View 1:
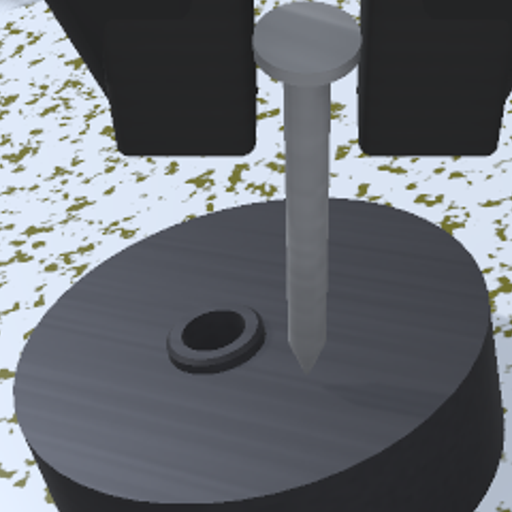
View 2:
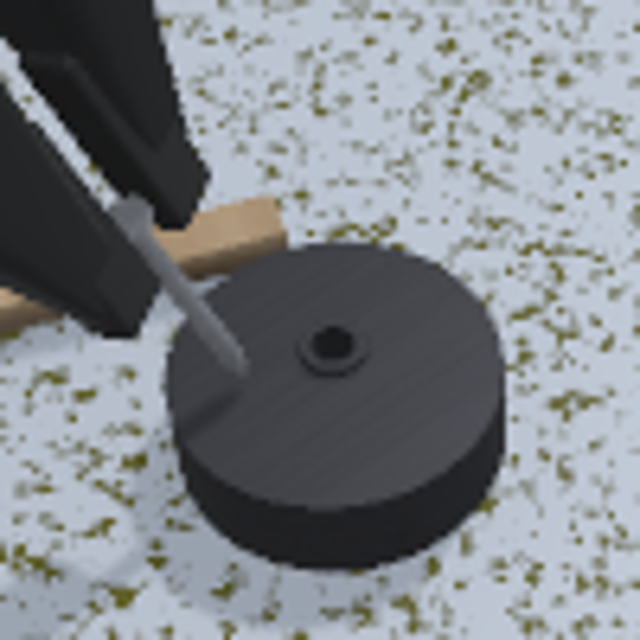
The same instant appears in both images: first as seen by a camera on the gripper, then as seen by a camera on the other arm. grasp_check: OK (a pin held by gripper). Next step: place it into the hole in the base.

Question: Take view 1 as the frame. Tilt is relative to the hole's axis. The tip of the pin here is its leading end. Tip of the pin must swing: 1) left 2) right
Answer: 2

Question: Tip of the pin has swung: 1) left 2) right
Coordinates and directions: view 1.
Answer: 1

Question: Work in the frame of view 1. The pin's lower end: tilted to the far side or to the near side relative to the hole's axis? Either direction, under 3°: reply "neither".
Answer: far side

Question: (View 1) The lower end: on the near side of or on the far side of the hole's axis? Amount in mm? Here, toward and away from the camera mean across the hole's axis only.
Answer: 10 mm to the near side

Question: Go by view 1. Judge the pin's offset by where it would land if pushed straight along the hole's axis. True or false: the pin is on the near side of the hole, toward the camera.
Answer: True

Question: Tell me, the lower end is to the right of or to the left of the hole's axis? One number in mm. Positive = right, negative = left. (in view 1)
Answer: 7

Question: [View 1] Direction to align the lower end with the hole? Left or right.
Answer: left

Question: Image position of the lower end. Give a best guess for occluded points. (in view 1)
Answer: (307, 372)

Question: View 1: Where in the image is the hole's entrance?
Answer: (213, 330)

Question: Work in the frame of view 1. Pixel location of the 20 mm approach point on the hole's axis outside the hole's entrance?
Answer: (151, 126)

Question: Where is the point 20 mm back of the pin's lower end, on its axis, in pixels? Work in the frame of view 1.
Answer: (307, 200)

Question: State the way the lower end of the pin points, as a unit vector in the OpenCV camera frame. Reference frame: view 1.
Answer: [0.00, 0.57, 0.82]

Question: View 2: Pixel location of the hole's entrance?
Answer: (332, 344)

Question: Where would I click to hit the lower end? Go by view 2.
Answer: (247, 376)

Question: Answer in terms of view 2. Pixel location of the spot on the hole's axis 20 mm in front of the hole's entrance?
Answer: (320, 237)

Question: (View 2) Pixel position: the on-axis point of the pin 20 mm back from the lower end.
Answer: (177, 287)

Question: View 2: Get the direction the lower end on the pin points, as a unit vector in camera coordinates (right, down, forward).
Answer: [0.35, 0.49, 0.80]

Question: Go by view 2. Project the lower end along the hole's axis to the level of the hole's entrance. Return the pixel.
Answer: (247, 377)

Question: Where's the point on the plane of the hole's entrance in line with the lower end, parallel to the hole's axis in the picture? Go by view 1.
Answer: (307, 374)
